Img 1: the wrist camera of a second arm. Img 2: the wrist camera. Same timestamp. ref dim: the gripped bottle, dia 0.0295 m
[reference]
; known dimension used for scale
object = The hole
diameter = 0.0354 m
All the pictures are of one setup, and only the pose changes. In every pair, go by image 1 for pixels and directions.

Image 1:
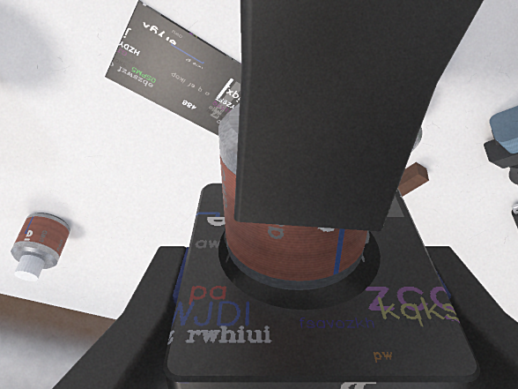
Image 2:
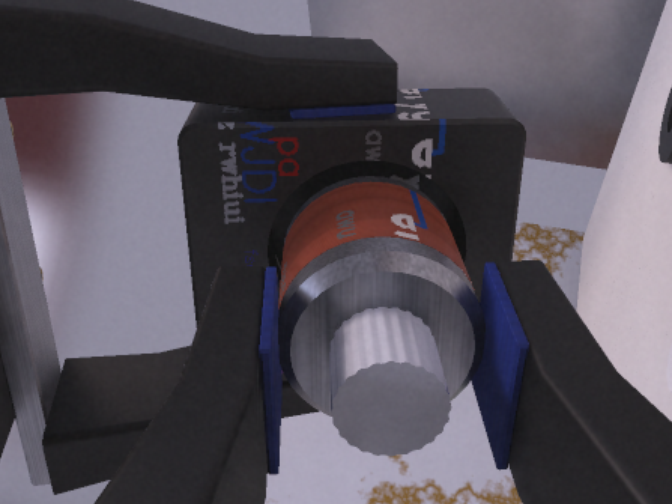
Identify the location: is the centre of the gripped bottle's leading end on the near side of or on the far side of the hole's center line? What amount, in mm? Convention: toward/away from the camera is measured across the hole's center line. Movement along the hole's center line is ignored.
0.1 mm to the near side
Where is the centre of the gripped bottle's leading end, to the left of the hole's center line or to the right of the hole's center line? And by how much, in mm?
0.9 mm left
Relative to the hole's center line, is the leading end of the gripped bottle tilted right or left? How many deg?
0°
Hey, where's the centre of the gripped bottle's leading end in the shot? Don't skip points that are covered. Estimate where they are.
(294, 245)
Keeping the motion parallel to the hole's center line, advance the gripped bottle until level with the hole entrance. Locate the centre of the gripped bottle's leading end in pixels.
(294, 246)

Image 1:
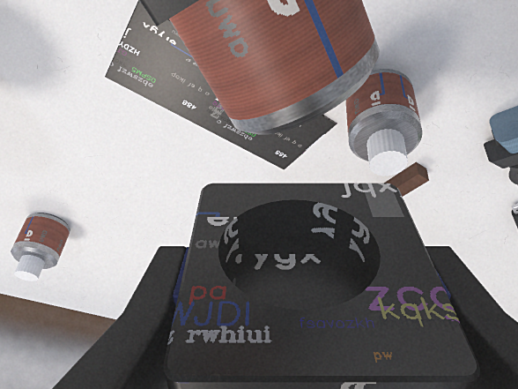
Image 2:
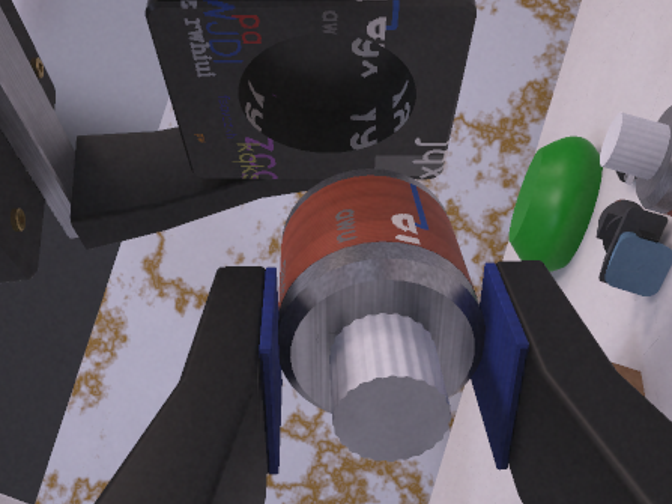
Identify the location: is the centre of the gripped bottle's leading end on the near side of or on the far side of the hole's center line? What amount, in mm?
7.3 mm to the far side
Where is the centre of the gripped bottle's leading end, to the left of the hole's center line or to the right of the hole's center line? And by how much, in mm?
0.4 mm left
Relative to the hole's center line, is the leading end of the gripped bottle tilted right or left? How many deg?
28° right
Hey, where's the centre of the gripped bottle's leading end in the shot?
(306, 94)
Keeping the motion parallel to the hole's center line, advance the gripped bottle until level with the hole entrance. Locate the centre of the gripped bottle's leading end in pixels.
(298, 225)

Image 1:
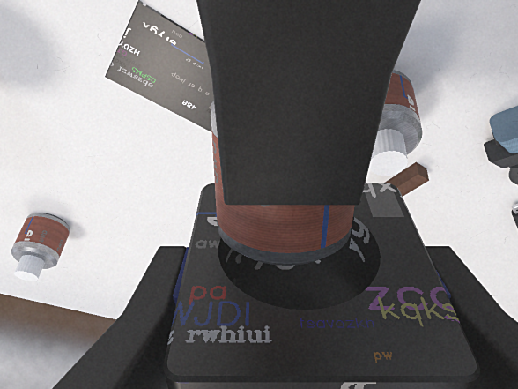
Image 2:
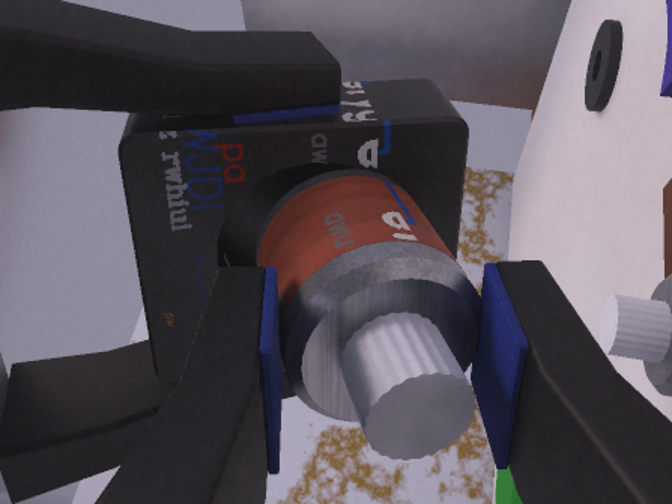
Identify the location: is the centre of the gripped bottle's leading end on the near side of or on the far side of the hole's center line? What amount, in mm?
3.3 mm to the far side
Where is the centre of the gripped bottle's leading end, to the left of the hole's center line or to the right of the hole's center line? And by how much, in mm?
3.5 mm left
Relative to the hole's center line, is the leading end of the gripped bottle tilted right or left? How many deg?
0°
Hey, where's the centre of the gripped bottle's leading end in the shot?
(283, 230)
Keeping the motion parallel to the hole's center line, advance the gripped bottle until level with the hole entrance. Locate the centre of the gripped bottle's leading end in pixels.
(283, 235)

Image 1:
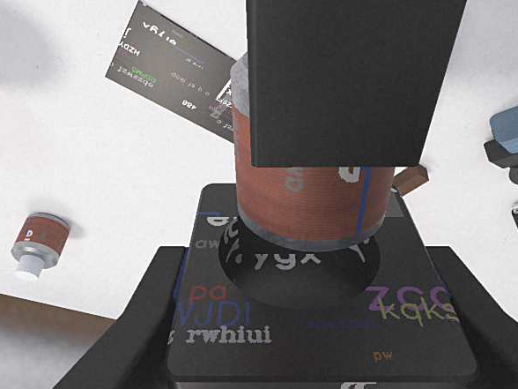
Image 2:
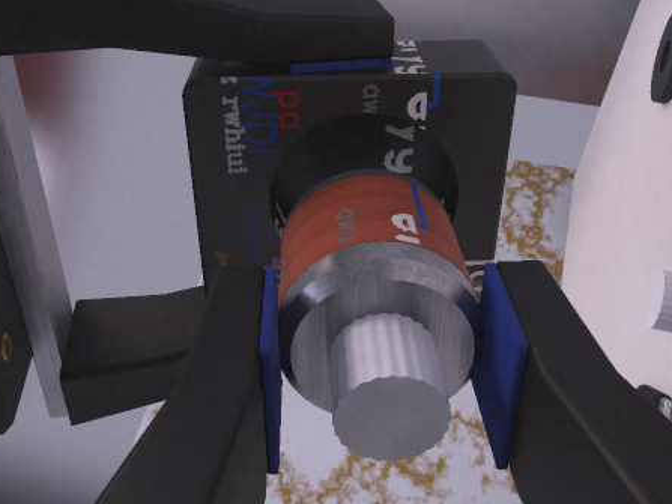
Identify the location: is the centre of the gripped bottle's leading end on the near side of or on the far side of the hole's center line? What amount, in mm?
0.1 mm to the near side
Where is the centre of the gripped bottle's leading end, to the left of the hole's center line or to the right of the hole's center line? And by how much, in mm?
1.8 mm right
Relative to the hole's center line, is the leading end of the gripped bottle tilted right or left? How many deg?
0°
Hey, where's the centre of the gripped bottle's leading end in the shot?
(309, 209)
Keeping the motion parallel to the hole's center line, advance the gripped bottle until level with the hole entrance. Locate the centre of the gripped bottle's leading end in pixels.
(306, 247)

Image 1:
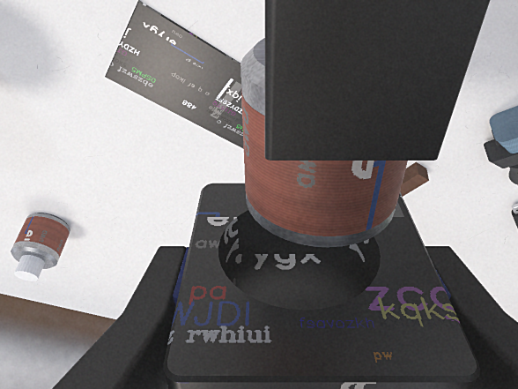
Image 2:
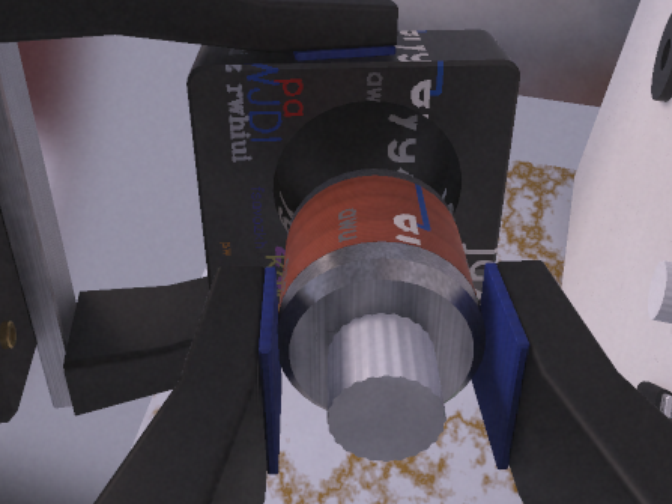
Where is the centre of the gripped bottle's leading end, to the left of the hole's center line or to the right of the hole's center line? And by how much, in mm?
3.5 mm right
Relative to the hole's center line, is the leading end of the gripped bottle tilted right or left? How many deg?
0°
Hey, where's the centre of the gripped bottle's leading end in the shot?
(318, 203)
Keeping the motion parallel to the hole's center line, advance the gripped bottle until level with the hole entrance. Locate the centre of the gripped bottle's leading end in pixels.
(314, 246)

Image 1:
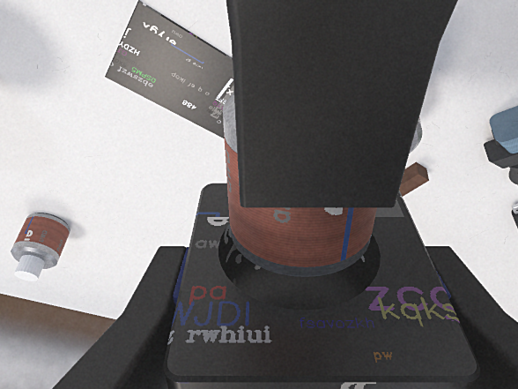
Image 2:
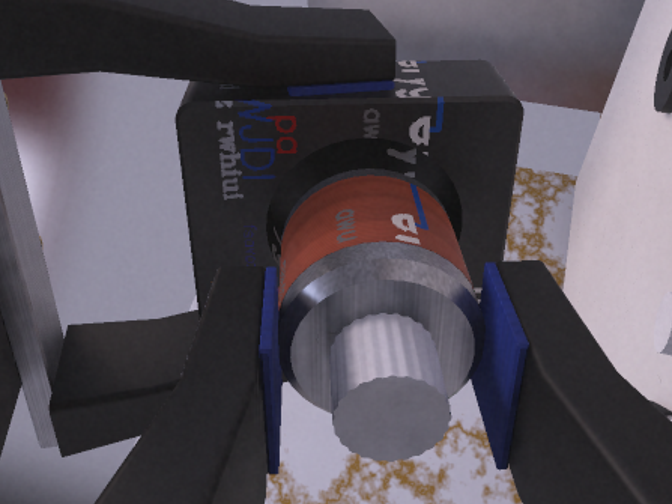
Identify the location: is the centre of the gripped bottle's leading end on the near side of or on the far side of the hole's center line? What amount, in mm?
0.0 mm
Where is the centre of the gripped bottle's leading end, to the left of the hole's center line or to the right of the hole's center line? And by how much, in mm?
0.0 mm
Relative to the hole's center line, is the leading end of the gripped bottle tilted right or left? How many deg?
0°
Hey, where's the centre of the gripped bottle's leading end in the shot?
(299, 233)
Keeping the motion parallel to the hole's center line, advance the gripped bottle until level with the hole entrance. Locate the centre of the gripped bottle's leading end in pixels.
(298, 246)
